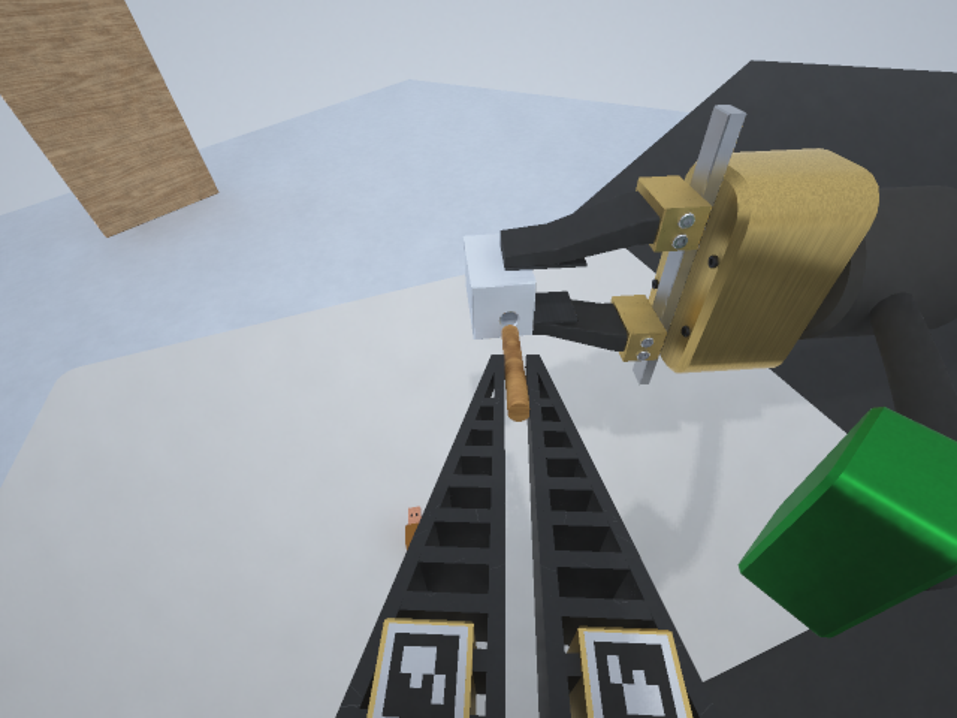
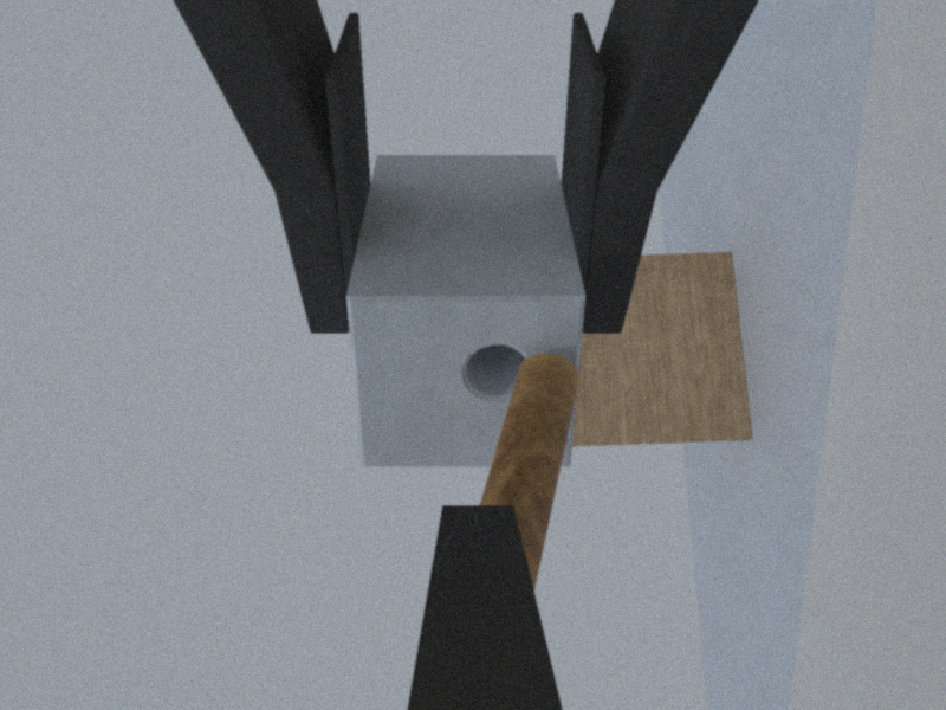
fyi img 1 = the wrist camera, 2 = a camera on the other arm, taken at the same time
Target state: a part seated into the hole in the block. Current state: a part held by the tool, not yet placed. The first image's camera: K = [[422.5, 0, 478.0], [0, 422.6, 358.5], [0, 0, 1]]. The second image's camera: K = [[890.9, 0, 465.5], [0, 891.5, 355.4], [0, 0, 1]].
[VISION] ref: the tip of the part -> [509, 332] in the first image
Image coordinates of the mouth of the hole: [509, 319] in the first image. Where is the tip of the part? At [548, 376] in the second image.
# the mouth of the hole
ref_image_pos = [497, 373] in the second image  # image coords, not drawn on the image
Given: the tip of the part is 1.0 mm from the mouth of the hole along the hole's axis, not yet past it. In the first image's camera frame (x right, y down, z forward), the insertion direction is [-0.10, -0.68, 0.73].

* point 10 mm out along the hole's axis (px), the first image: [513, 335]
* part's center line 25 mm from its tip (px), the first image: [513, 363]
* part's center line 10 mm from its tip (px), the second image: [533, 437]
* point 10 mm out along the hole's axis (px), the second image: [500, 428]
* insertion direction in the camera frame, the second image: [0.00, -0.57, 0.82]
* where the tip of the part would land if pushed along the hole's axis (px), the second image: [548, 371]
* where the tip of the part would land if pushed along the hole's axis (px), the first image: [509, 330]
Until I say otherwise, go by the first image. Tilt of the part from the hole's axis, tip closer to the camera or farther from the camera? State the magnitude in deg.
14.5 degrees farther
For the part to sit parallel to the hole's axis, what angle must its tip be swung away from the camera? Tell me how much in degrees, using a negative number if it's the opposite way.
-14.5
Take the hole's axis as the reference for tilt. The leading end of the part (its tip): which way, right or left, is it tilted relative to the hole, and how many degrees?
Right, 3.1°
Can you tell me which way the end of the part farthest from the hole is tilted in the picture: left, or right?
Left
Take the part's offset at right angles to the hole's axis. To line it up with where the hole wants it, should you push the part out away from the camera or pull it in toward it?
Pull in
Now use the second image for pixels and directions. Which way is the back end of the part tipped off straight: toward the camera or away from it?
The back end is tipped away from the camera.
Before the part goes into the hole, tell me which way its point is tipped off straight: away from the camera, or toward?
Toward
